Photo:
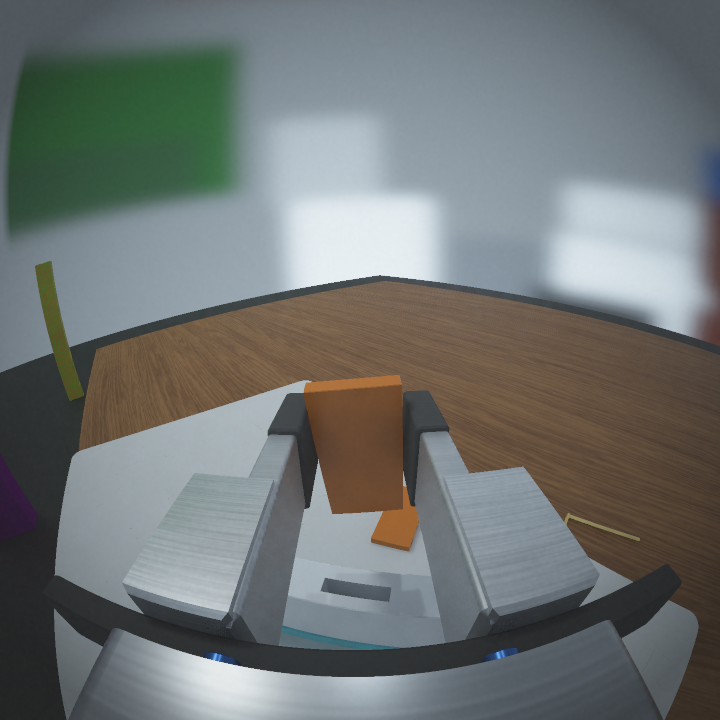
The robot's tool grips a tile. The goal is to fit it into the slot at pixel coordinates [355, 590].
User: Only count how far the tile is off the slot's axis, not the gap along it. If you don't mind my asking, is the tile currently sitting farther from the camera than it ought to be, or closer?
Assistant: farther
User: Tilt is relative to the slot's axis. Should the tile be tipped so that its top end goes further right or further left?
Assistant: right
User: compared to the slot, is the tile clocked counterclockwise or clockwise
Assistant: counterclockwise
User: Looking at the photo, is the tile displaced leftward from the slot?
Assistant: No
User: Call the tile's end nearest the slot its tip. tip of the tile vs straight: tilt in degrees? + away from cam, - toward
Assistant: +5°
